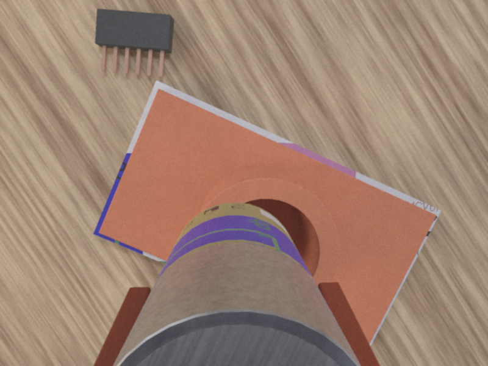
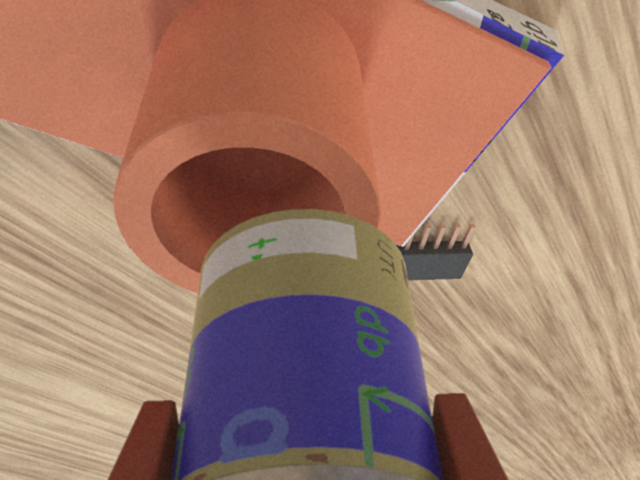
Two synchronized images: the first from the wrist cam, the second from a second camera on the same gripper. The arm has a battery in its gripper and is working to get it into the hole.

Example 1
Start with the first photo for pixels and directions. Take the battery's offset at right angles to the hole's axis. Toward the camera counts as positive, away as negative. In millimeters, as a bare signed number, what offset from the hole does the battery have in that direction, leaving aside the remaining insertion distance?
3
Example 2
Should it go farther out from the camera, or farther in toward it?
Farther out from the camera, 3 mm.
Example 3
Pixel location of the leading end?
(234,262)
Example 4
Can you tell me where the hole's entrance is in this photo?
(265,253)
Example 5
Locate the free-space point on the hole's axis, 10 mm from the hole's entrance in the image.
(268,264)
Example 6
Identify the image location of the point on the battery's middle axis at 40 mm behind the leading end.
(235,345)
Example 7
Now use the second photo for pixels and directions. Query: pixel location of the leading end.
(304,280)
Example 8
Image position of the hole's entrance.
(249,224)
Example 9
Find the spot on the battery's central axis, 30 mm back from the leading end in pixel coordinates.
(307,464)
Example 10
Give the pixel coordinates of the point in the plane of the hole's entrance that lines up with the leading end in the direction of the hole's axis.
(303,229)
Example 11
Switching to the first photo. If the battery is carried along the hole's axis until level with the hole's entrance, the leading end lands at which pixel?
(234,248)
